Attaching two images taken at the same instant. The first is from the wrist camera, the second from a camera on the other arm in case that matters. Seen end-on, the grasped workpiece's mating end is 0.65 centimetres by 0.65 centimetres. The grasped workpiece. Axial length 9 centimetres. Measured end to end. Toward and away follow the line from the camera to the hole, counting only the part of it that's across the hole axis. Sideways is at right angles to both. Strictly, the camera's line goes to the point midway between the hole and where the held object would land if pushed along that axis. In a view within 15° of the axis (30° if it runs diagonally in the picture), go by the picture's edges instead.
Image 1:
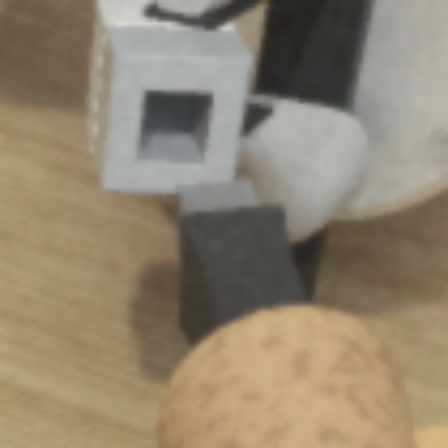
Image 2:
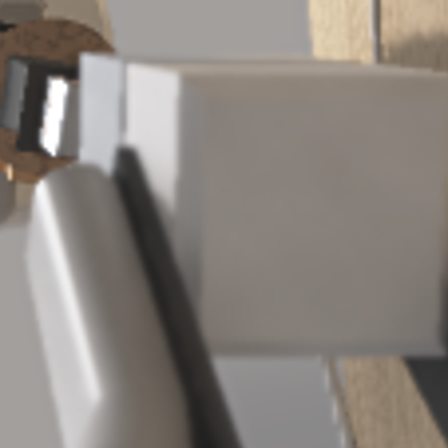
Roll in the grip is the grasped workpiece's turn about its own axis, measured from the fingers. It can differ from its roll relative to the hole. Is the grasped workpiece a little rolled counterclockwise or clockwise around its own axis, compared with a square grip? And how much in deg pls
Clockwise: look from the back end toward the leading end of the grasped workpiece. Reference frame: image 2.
Counterclockwise, 8°

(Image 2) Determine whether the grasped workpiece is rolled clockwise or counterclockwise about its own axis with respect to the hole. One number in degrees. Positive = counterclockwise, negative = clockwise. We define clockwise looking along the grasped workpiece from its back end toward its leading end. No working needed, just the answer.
+8

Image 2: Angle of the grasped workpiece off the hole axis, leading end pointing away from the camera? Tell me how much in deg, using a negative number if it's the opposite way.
-4
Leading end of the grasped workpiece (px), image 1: [212, 214]
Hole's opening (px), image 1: [175, 128]
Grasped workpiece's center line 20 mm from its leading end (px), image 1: [248, 324]
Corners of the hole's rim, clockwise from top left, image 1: [145, 91], [214, 94], [204, 164], [137, 162]
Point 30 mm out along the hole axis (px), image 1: [217, 237]
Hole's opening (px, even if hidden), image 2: [183, 159]
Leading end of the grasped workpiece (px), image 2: [94, 124]
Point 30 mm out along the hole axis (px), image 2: [87, 117]
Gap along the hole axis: 26 mm
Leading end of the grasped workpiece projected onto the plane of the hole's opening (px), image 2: [178, 162]
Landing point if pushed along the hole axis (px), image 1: [177, 125]
